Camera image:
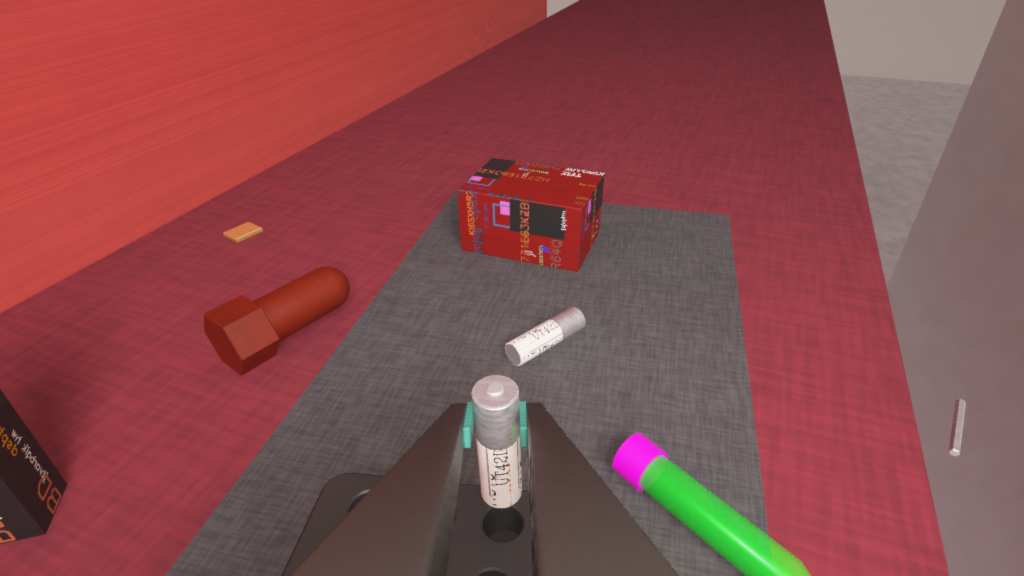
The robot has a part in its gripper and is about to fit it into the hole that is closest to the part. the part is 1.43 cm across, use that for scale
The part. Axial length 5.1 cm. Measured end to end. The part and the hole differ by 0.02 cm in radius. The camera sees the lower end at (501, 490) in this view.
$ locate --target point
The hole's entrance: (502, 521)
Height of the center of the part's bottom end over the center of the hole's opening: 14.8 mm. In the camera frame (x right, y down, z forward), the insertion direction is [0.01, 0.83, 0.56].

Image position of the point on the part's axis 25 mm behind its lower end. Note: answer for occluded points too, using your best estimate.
(498, 444)
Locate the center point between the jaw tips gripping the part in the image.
(496, 410)
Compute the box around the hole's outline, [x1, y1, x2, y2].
[482, 504, 523, 540]
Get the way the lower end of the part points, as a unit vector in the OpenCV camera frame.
[0.02, 0.81, 0.59]
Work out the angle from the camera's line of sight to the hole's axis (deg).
33.7
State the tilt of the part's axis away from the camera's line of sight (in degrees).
34.6
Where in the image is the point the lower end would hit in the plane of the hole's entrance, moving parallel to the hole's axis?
(502, 515)
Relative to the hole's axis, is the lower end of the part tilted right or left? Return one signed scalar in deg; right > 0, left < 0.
0.7
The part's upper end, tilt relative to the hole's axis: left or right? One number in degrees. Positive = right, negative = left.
-0.7
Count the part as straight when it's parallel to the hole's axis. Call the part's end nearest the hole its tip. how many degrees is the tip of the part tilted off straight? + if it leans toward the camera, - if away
-1.7°
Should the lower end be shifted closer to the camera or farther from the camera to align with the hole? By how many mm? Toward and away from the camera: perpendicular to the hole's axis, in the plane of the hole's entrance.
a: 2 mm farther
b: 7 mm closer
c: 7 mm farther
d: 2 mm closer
d
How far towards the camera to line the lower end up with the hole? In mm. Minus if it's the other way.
2
